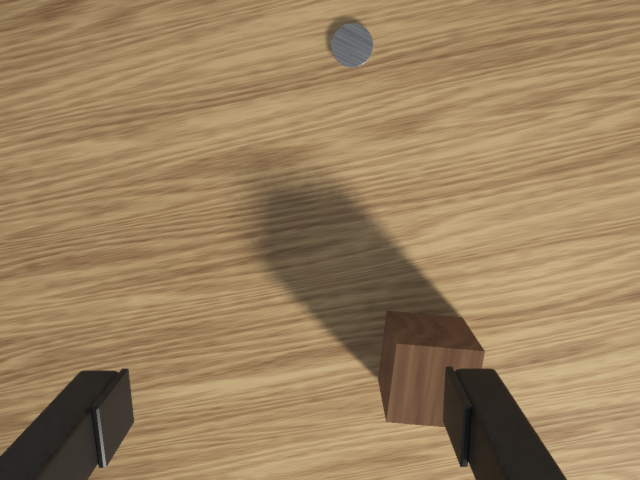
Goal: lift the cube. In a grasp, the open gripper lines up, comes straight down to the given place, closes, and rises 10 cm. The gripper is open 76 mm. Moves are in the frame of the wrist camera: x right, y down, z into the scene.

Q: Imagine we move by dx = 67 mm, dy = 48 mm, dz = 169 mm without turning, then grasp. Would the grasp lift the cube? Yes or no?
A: Yes
